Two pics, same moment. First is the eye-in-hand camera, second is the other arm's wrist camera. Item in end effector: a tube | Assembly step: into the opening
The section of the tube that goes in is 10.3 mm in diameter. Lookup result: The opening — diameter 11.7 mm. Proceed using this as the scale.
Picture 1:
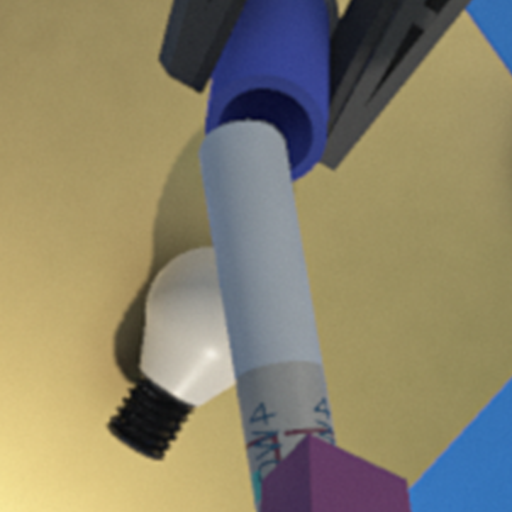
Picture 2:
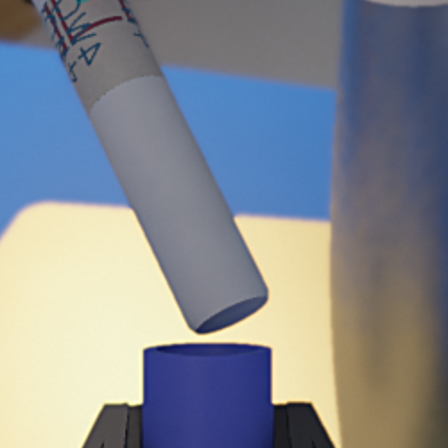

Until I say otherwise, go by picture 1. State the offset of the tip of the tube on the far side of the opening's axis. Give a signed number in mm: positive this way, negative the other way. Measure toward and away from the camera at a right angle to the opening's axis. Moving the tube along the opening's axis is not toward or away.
-0.5
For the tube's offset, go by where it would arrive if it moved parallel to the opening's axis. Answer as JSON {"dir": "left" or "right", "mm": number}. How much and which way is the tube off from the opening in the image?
{"dir": "left", "mm": 2.9}
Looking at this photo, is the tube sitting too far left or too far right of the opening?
It's sitting too far left.
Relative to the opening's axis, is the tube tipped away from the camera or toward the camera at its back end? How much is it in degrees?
Away, 29°
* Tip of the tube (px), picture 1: (240, 142)
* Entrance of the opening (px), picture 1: (265, 133)
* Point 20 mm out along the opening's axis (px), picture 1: (257, 234)
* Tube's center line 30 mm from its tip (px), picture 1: (280, 384)
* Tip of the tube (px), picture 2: (232, 316)
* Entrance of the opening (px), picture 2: (207, 348)
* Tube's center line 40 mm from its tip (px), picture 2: (92, 25)
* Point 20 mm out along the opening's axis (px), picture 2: (205, 169)
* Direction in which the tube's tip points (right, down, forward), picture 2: [0.41, 0.89, -0.21]
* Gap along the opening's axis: 3.6 mm
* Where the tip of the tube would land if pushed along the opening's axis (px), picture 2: (232, 347)
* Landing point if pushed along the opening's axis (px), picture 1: (242, 125)
